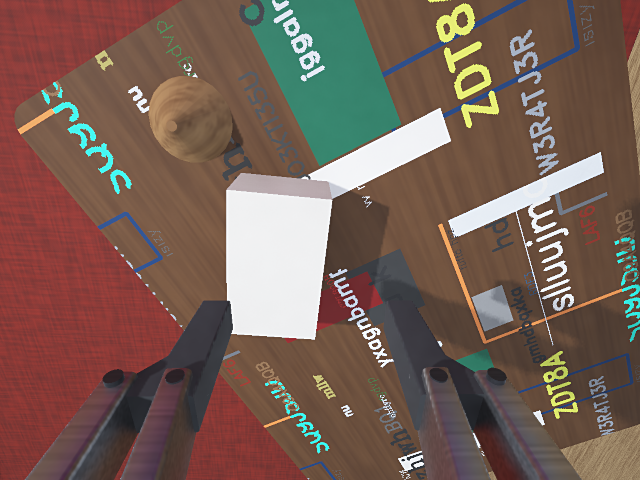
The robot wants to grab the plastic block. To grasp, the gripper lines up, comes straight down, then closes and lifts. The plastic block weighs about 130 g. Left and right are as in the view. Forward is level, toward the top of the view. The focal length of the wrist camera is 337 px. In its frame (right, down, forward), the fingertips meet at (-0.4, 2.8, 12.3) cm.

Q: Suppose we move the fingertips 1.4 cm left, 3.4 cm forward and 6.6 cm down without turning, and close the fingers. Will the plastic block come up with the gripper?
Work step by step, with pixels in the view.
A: Open fingertips: (225, 179) and (337, 181)
Their height above the table: 1.7 cm
Way in: clear.
The fingers overlap it by 1.8 cm from their tips.
Width at the pads: 4.8 cm
Once gripped, the pads press on it head-on.
Weight: about 130 g
Center of mass: (278, 256), 4.0 cm horizontally from the middle of where it's gripped
The pads can hold that.
Answer: Yes.

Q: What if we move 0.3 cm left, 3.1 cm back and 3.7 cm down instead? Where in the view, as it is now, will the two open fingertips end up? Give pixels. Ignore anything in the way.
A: (247, 321) and (359, 321)

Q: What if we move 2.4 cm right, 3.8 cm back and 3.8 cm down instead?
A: (303, 331) and (411, 330)
